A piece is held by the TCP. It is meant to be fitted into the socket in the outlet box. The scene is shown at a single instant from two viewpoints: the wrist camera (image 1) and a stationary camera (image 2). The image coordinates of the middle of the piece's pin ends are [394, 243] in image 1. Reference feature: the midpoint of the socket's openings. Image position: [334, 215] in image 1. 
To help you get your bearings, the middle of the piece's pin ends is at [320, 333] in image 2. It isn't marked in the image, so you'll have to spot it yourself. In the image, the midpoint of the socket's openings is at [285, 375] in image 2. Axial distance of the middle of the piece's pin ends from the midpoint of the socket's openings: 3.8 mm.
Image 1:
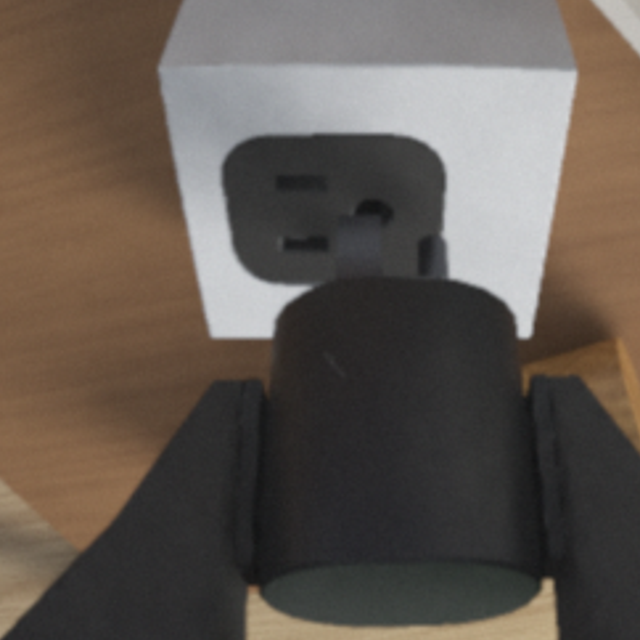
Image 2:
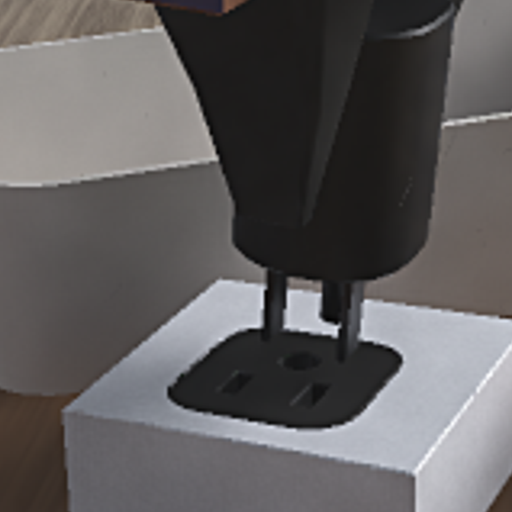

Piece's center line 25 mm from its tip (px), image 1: [396, 384]
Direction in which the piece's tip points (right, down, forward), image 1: [-0.04, -0.82, 0.56]
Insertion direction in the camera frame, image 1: [-0.05, -0.75, 0.66]
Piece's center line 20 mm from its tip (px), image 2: [331, 219]
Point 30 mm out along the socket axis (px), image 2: [280, 197]
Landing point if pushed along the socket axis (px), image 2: [321, 354]
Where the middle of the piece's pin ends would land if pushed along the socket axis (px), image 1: [394, 226]
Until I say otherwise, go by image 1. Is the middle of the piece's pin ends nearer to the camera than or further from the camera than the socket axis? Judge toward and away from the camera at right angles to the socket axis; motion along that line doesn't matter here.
Further
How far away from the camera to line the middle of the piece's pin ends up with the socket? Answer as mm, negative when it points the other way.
-2
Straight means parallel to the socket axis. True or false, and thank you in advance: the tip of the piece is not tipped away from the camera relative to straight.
True
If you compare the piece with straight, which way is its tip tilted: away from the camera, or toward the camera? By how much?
Toward the camera, 6.8 degrees
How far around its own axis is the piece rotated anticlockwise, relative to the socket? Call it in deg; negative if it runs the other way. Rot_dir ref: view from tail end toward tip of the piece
1.1
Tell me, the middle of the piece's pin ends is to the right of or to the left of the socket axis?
Right
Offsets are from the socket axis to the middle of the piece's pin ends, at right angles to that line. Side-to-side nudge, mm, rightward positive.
-9 mm
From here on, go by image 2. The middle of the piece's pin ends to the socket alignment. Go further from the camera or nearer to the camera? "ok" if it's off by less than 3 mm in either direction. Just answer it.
Nearer
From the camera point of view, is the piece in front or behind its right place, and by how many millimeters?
Behind, 8 mm
